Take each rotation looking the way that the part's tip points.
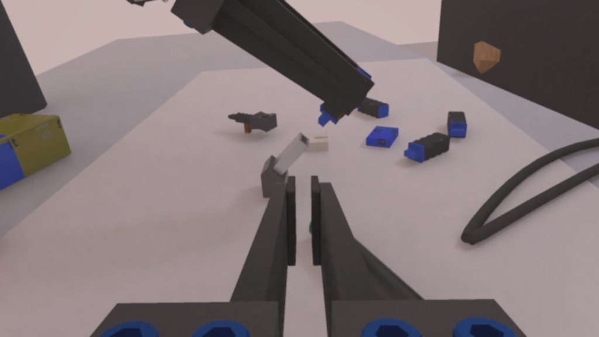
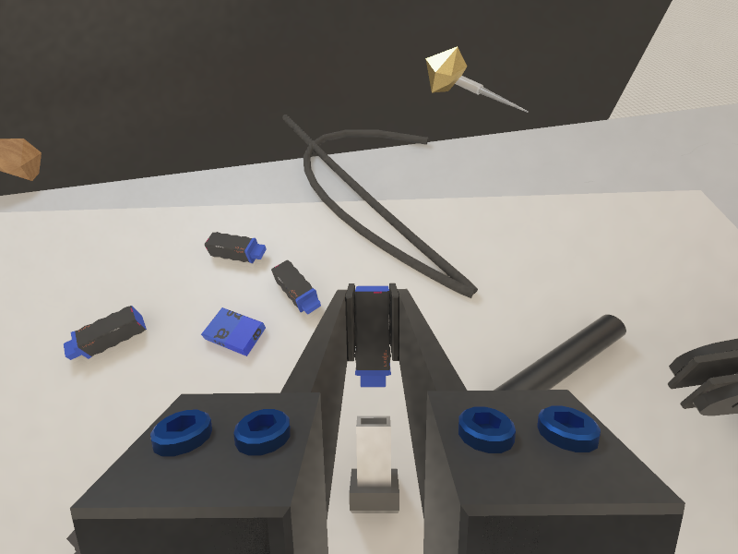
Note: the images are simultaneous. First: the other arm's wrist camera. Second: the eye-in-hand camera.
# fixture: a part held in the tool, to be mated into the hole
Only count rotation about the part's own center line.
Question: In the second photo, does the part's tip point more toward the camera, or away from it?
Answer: away
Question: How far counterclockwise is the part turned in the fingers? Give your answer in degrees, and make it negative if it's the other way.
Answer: -1
